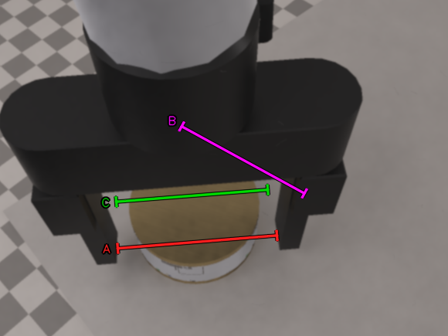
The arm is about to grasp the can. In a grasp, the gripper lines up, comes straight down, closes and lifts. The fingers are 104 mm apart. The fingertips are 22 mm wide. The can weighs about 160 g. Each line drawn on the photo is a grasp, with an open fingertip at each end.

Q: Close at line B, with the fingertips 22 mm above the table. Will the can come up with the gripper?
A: No.
